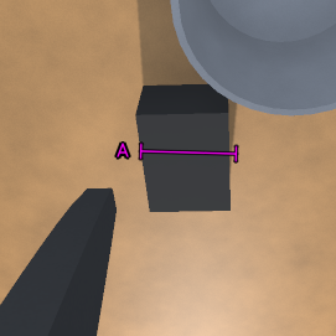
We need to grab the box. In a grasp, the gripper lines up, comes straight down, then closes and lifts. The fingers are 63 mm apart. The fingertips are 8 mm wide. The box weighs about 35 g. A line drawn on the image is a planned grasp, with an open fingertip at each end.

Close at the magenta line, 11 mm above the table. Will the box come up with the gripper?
Yes
